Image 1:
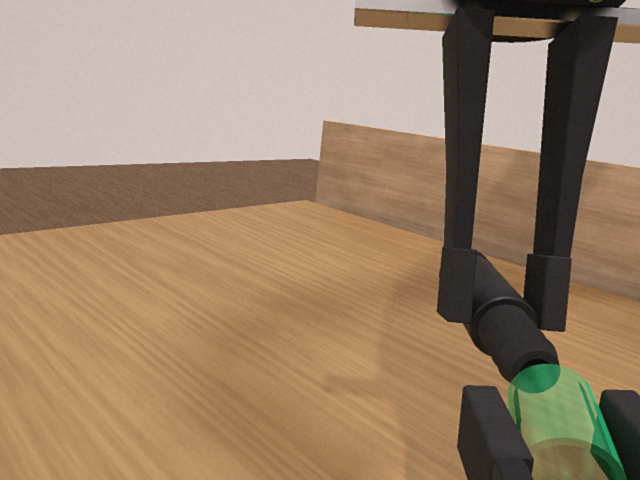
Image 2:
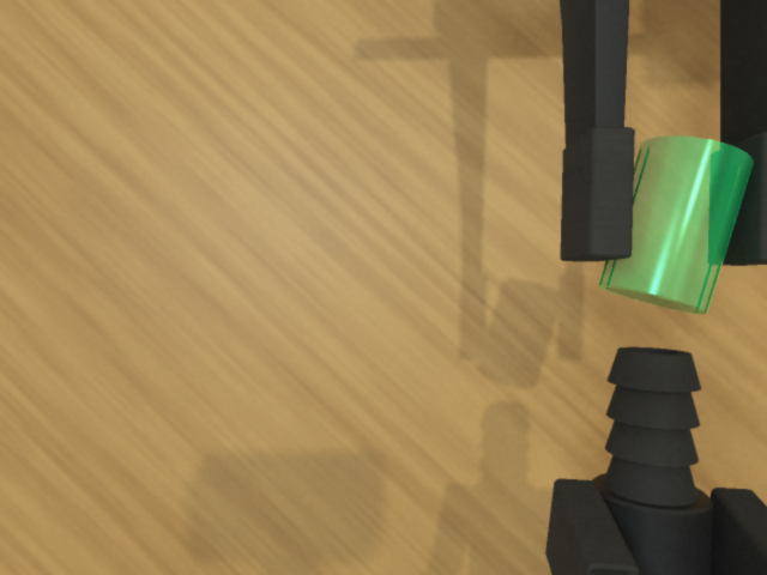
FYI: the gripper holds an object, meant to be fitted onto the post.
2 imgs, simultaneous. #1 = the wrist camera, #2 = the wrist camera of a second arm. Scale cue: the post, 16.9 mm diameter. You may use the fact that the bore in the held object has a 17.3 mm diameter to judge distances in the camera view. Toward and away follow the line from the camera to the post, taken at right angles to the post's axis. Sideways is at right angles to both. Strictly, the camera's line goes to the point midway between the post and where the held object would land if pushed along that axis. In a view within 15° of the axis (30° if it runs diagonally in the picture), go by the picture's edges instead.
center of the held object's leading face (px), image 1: (549, 400)
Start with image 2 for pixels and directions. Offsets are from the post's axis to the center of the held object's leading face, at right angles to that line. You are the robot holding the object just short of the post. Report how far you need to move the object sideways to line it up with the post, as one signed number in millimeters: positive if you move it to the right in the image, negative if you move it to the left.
+0.9 mm
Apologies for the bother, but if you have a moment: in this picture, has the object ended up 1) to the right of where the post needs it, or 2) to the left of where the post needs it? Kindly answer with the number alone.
2
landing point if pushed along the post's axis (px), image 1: (535, 378)
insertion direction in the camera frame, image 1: [0.05, -0.26, 0.96]
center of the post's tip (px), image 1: (535, 372)
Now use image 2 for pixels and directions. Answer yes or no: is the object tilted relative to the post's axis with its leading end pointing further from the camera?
no
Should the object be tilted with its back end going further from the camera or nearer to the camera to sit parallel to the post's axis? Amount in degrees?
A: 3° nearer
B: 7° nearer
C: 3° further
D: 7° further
B
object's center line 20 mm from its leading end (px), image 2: (679, 203)
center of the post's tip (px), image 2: (653, 351)
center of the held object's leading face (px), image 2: (650, 299)
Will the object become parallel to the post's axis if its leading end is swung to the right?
yes
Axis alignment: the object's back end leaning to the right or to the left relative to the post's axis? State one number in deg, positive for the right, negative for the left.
14
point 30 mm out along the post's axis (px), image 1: (588, 445)
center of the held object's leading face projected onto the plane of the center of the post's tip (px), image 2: (648, 349)
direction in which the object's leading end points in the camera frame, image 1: [0.31, -0.25, 0.92]
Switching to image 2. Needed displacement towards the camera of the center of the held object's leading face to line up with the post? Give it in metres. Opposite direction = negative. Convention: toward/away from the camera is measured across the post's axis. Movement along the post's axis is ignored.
0.0018
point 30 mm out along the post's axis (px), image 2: (659, 198)
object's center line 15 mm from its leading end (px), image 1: (558, 436)
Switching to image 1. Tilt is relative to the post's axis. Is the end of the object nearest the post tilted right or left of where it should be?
right
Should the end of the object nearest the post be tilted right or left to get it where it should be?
left
